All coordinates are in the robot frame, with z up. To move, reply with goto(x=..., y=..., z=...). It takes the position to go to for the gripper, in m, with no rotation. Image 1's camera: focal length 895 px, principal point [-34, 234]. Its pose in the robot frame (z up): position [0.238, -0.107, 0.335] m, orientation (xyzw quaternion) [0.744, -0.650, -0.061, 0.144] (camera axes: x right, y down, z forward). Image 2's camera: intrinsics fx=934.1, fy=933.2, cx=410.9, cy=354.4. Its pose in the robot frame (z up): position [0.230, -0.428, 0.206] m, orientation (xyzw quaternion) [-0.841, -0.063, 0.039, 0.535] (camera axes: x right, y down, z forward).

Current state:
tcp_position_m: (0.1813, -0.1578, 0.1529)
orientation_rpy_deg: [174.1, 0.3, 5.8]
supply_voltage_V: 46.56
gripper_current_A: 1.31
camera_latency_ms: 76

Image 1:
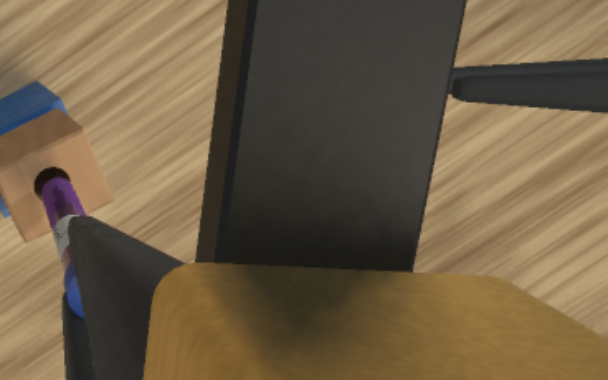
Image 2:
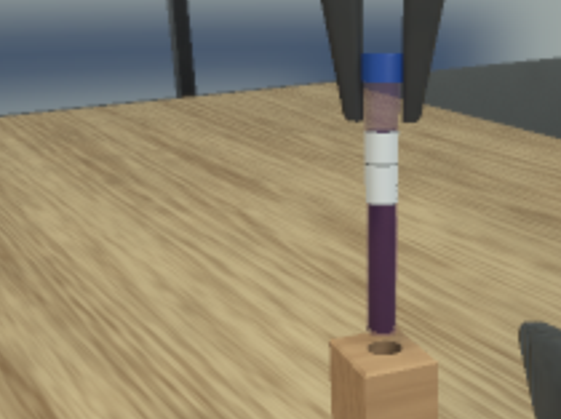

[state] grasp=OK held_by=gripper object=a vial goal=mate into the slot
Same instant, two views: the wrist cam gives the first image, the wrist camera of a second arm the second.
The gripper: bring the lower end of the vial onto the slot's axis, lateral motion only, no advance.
goto(x=0.1821, y=-0.1571, z=0.1529)
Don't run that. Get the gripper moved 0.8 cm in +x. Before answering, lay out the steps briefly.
Now at (0.1813, -0.1578, 0.1529)
Move by (0.0080, 0.0000, 0.0000)
x: 0.1813 + 0.0080 = 0.1893
y: -0.1578 + 0.0000 = -0.1578
z: 0.1529 + 0.0000 = 0.1529
Answer: goto(x=0.1893, y=-0.1578, z=0.1529)
